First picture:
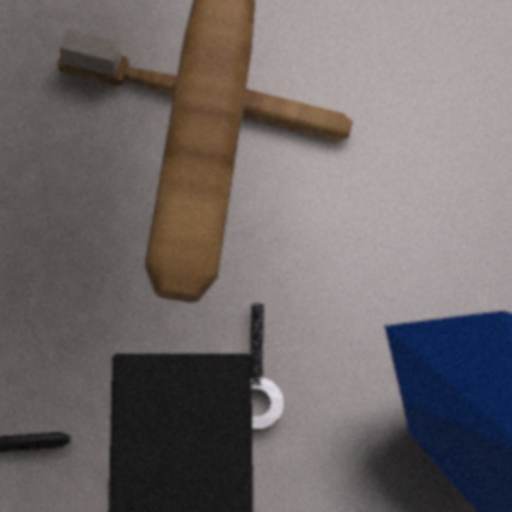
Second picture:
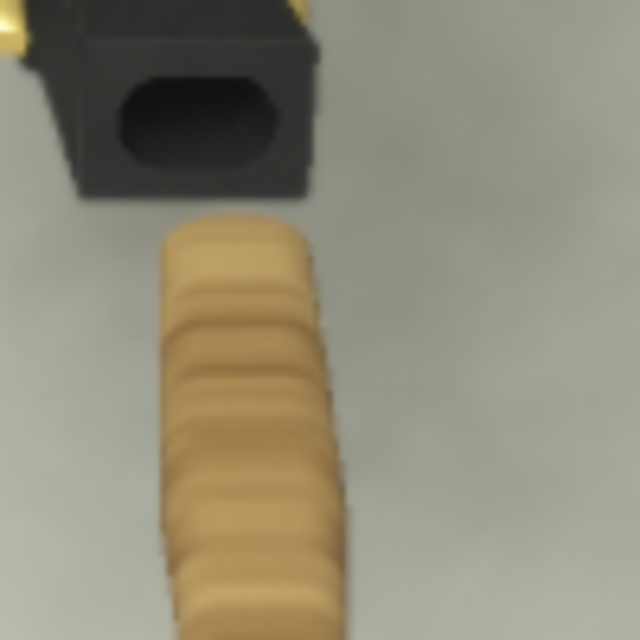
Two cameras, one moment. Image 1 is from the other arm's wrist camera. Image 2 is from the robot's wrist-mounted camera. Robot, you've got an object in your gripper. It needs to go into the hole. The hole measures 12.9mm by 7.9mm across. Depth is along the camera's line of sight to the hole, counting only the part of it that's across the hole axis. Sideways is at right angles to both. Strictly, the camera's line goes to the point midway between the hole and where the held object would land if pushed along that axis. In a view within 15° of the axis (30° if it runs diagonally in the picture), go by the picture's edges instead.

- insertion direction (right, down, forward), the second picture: [0.00, -0.28, 0.96]
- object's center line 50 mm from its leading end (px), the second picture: x=257, y=570
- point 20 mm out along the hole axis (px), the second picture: x=241, y=216
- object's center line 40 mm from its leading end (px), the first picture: x=214, y=66
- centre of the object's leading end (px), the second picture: x=233, y=238
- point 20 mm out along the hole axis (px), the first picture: x=183, y=235
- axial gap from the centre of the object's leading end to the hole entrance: 12.3 mm
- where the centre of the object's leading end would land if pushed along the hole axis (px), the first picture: x=176, y=375

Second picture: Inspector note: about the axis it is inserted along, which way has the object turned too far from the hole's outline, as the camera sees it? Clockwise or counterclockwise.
counterclockwise

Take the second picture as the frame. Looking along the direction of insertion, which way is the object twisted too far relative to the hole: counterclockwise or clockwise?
counterclockwise
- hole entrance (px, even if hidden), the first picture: x=182, y=366
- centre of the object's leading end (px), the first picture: x=177, y=296

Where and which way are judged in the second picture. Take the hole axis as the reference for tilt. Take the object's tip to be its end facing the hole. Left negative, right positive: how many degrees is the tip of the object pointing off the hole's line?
8°

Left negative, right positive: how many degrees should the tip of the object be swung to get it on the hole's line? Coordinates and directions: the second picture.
-8°
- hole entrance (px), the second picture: x=197, y=122
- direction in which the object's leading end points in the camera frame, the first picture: [-0.14, 0.95, -0.27]
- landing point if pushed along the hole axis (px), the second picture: x=207, y=179
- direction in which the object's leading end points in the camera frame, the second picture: [0.14, -0.28, 0.95]

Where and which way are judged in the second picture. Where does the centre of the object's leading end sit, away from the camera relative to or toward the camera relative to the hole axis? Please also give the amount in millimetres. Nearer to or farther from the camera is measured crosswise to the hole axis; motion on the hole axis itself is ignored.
away, 4.9 mm

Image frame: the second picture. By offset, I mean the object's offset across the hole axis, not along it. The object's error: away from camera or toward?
Away from the camera.
